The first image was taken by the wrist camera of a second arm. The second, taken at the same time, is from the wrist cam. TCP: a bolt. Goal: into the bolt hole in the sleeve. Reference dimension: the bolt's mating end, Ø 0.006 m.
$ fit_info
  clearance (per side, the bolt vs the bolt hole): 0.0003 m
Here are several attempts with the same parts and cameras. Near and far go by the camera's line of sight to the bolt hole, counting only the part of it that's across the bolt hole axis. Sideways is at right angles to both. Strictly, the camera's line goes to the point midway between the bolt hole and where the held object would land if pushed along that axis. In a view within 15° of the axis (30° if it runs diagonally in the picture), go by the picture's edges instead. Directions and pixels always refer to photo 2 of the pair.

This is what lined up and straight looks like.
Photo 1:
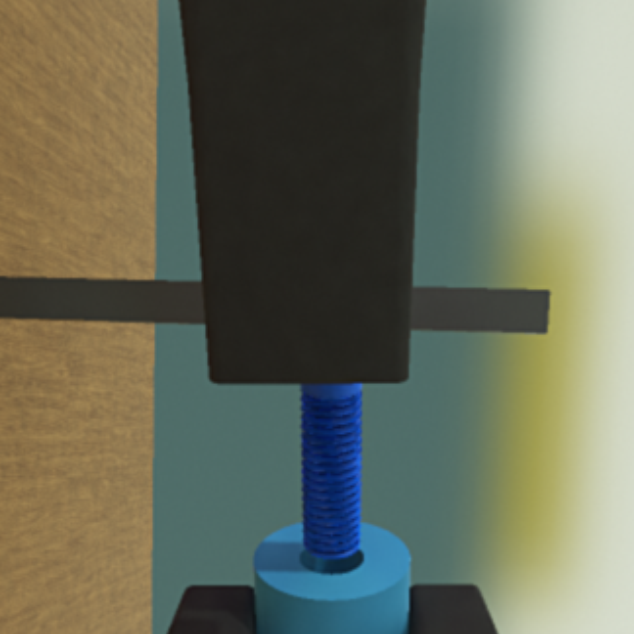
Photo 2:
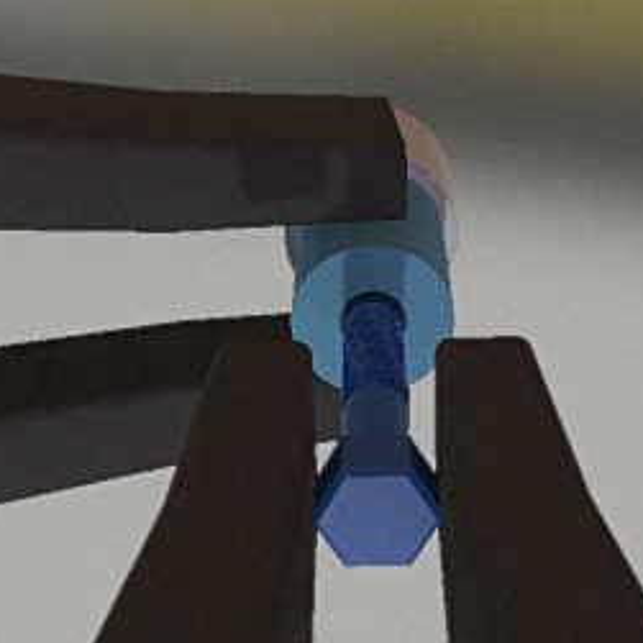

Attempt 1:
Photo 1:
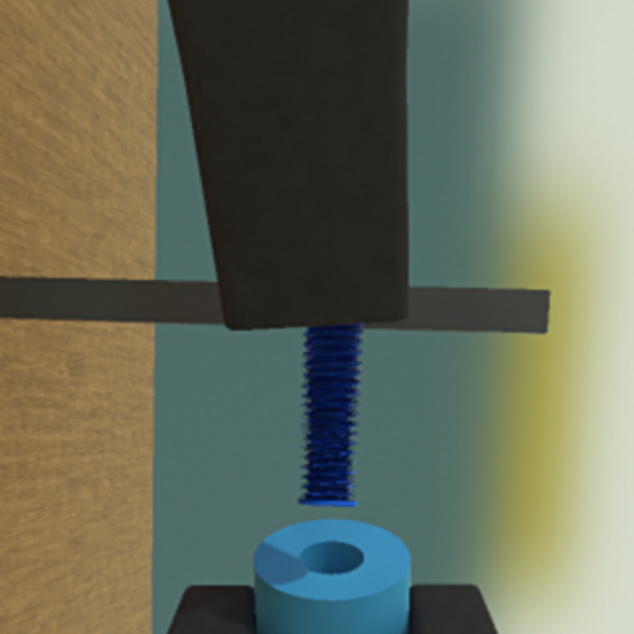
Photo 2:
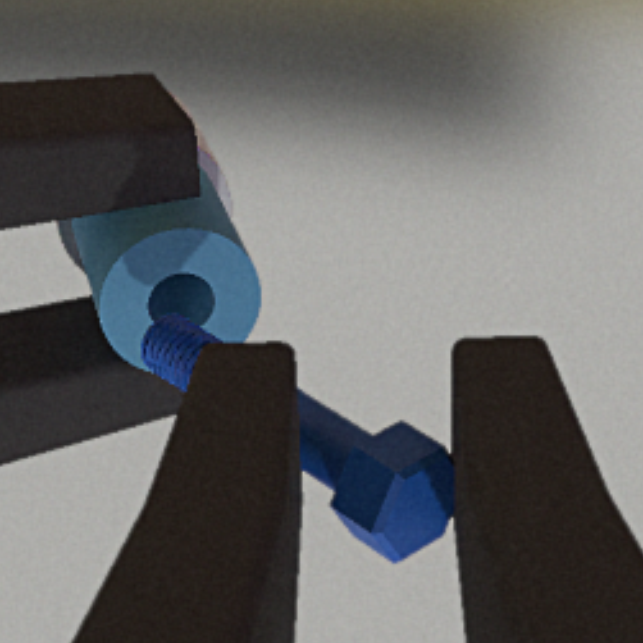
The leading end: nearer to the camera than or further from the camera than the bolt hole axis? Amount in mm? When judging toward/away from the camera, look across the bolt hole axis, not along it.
Nearer, 1.2 mm

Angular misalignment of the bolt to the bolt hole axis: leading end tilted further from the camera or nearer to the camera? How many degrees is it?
Nearer, 9°

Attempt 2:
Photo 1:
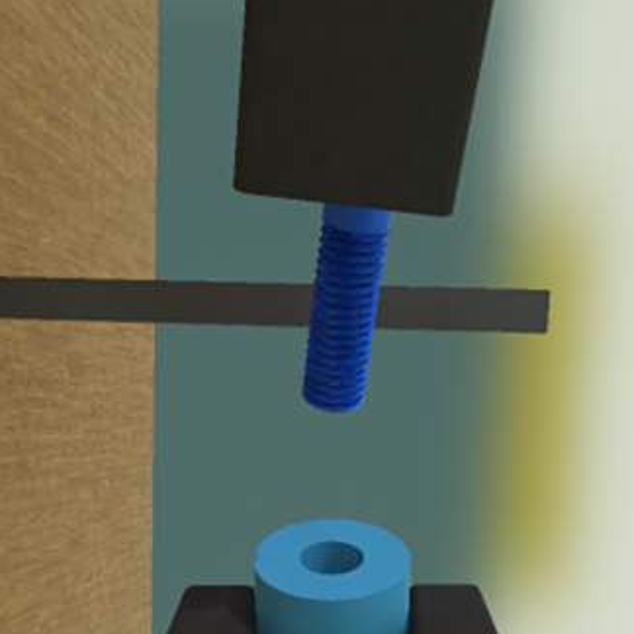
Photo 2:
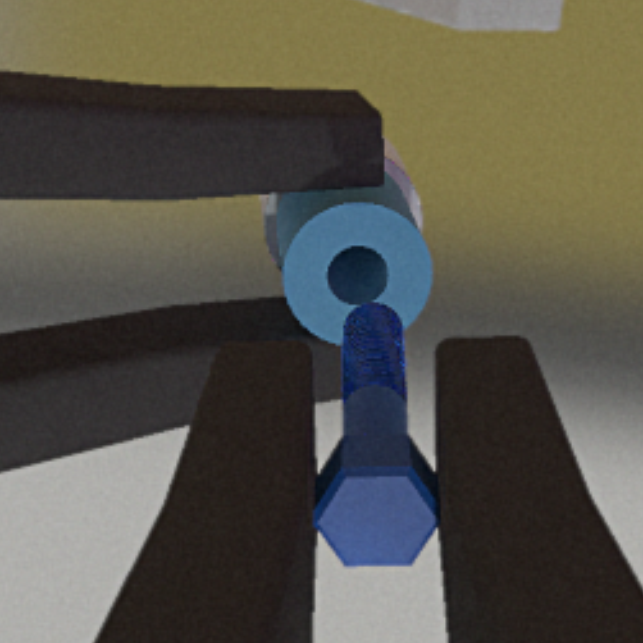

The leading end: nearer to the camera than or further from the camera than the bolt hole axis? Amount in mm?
Further, 0.1 mm

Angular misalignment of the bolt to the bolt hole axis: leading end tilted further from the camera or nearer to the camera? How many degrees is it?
Nearer, 6°

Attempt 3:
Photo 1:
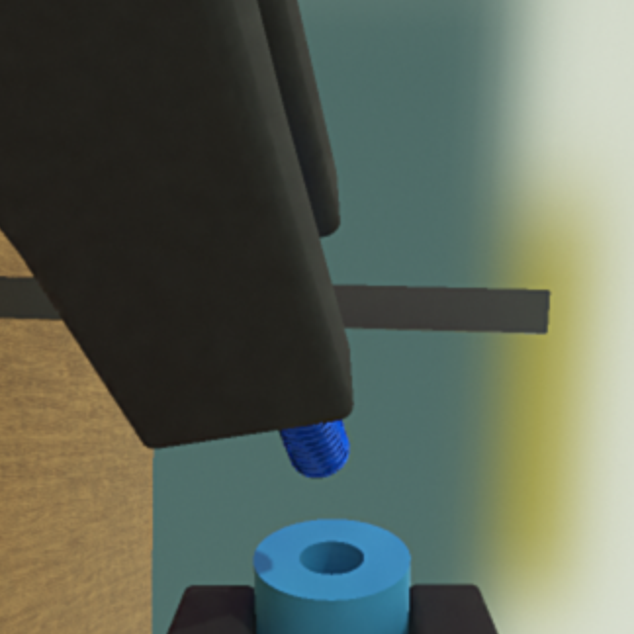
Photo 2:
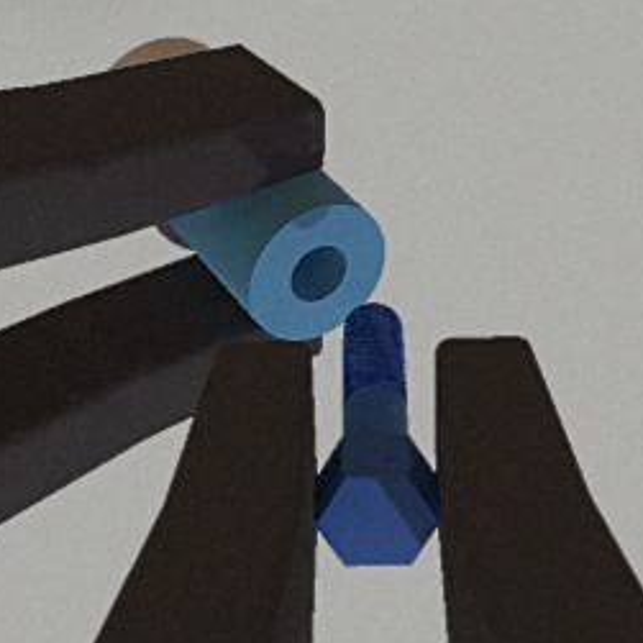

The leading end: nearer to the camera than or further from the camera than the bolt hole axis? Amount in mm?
Nearer, 1.3 mm

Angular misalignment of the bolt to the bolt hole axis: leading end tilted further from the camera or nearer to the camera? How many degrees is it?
Further, 27°

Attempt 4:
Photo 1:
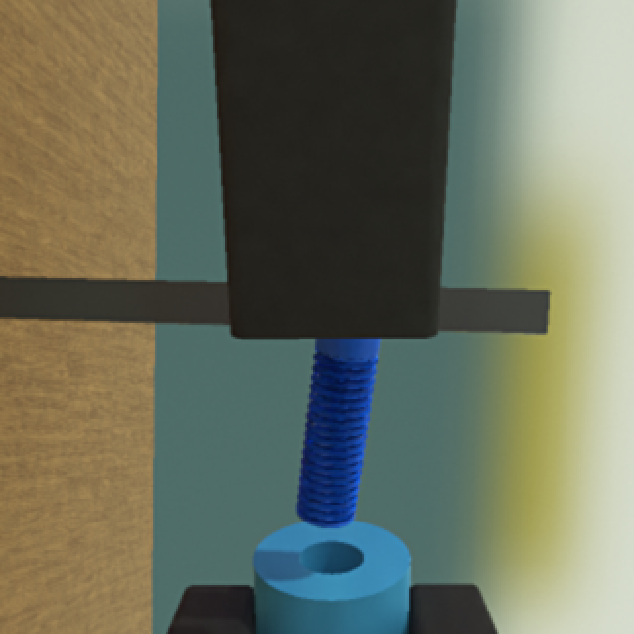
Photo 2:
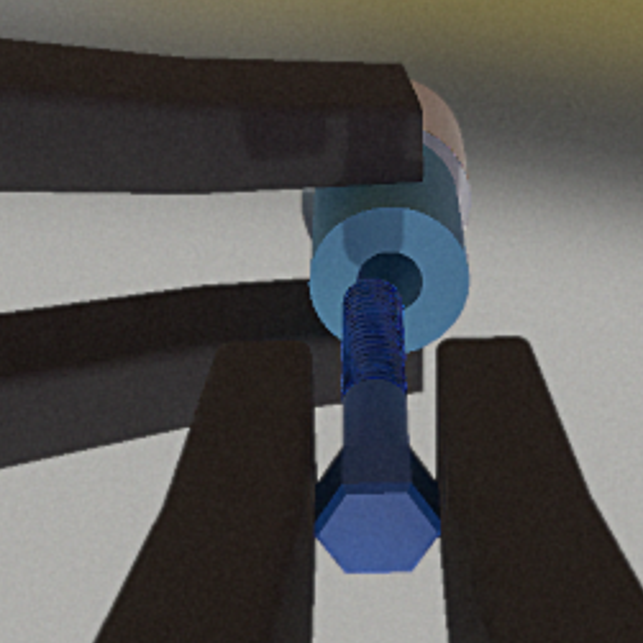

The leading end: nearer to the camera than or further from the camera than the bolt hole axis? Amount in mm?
Nearer, 0.6 mm

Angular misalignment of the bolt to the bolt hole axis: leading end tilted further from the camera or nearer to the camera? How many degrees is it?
Nearer, 7°

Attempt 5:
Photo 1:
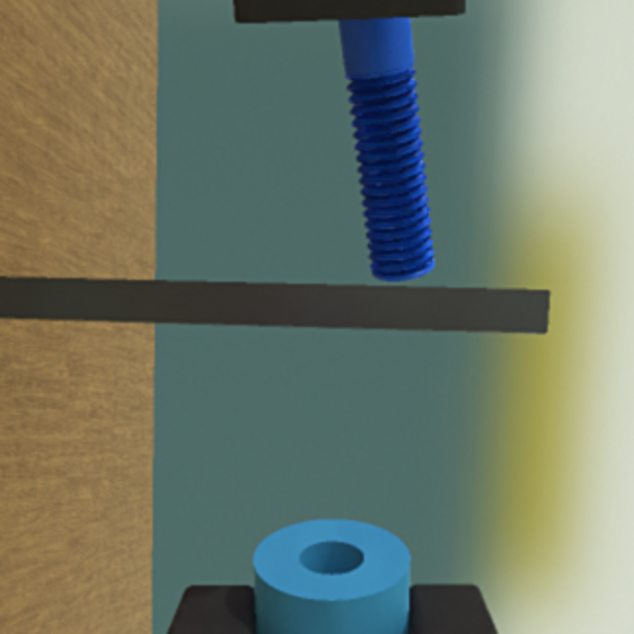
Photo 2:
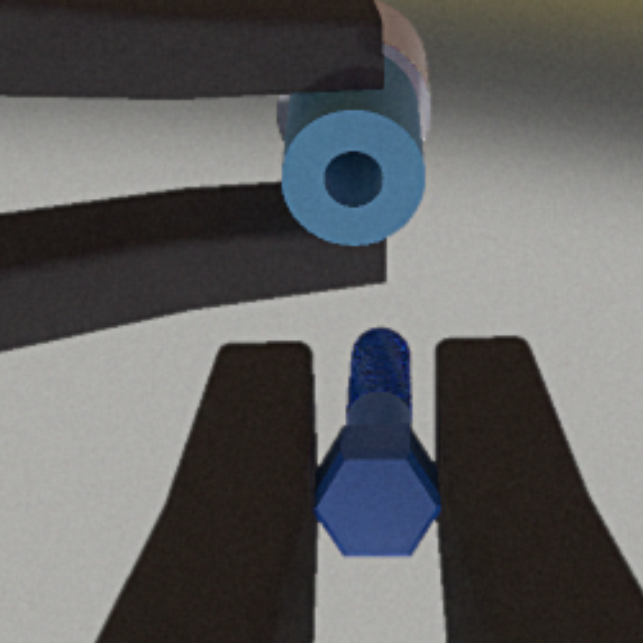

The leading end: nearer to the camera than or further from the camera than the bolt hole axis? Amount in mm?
Further, 6.6 mm

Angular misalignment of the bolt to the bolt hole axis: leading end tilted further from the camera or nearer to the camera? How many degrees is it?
Further, 8°
